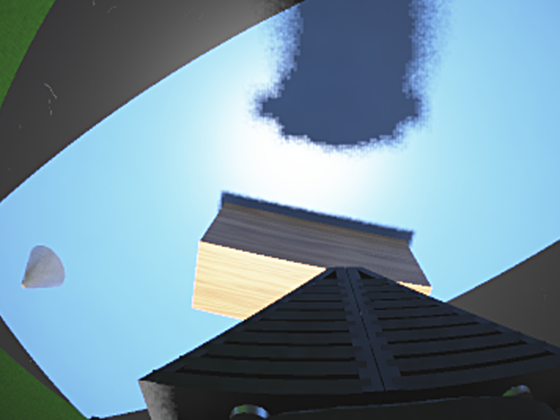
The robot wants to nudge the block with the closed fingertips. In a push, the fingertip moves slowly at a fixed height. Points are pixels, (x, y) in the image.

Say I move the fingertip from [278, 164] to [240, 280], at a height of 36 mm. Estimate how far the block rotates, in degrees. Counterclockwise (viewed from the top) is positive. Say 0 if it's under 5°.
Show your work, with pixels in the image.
In the image, it goes mostly down.
The center of mass is at [310, 272].
The push's line passes left of the center of mass.
Pushing down, left of the center of mass, turns it counterclockwise.
Answer: 38
